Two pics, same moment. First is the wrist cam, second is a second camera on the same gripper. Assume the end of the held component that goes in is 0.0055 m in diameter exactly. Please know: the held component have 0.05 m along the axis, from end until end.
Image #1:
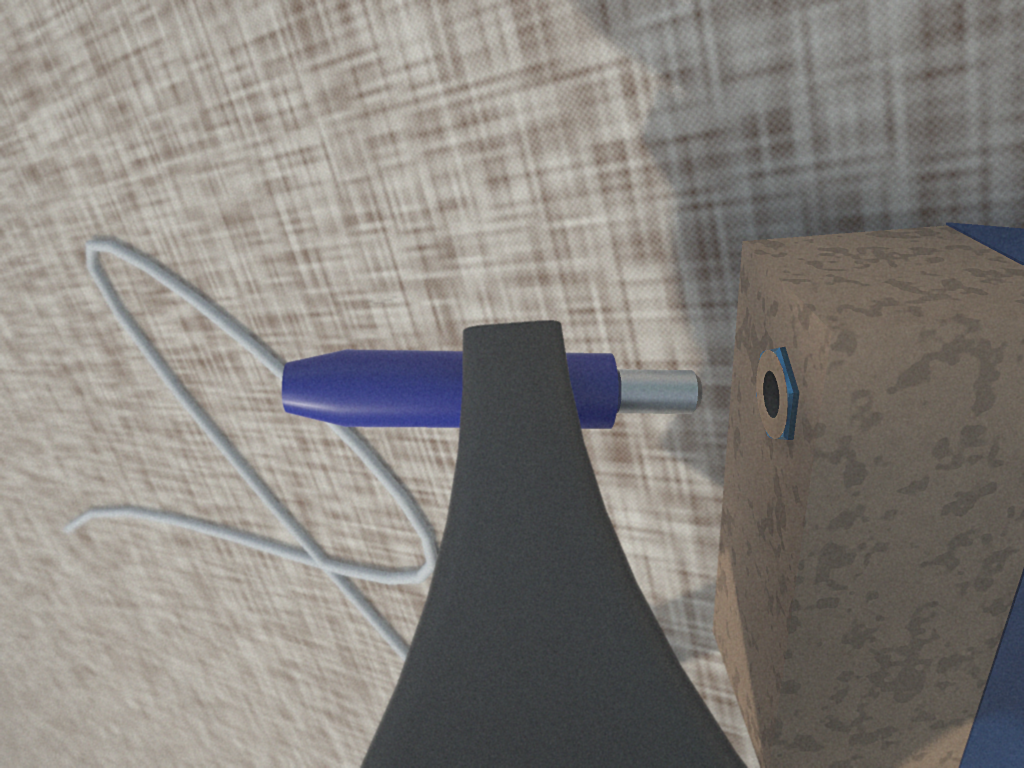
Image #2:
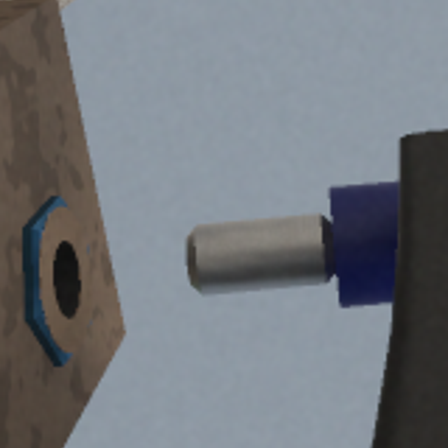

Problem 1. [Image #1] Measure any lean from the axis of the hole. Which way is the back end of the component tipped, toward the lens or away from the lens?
Toward the lens

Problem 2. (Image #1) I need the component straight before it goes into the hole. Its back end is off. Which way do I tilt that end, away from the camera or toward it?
Away from the camera.

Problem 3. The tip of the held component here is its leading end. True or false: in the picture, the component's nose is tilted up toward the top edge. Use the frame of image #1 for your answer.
False

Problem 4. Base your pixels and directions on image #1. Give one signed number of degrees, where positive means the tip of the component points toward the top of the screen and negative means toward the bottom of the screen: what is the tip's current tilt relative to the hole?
-4.8

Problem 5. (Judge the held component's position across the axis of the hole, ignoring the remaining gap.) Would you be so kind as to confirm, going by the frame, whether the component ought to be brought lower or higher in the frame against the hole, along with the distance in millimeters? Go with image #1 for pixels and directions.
Lower, 1.0 mm

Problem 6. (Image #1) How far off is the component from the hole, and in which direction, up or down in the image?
1.0 mm up
